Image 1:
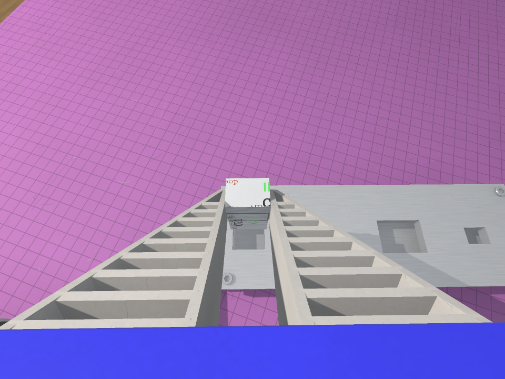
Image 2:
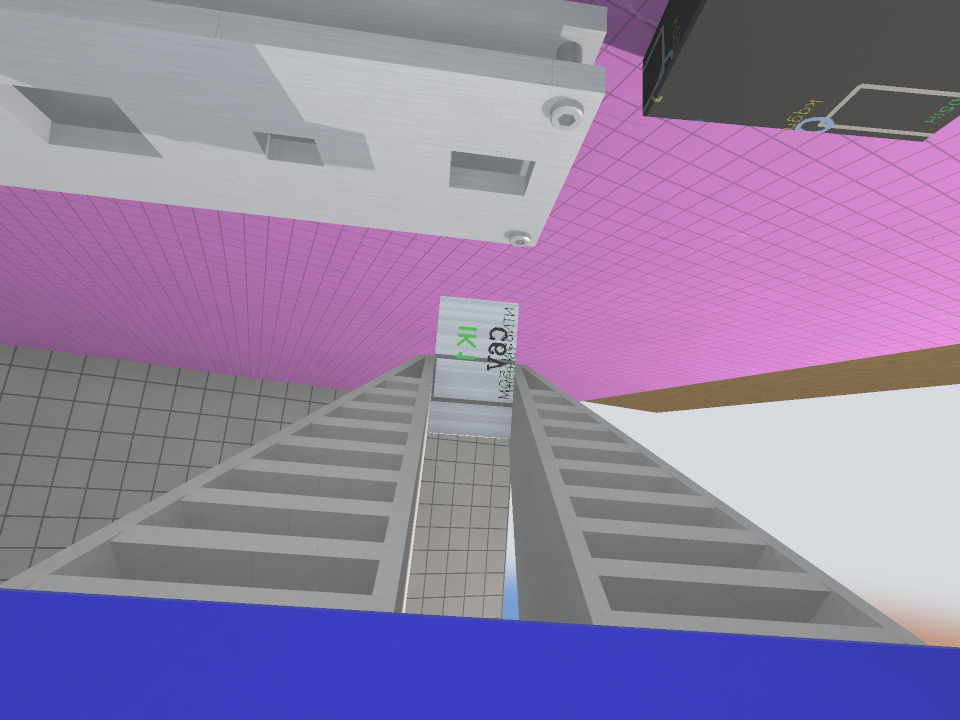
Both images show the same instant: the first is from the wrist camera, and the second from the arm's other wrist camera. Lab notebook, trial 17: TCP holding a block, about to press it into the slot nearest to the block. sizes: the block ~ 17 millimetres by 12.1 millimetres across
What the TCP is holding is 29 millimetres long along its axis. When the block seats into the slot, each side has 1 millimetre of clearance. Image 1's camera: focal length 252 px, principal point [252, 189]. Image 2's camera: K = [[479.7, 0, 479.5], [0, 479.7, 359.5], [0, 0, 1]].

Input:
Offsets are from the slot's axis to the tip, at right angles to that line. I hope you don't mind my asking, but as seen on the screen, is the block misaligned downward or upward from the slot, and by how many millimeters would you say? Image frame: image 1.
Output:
Upward, 3.7 mm
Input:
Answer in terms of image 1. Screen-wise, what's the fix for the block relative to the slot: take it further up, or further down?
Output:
Take it further down on the screen.
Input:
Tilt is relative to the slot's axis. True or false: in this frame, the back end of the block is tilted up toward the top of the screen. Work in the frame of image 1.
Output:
True
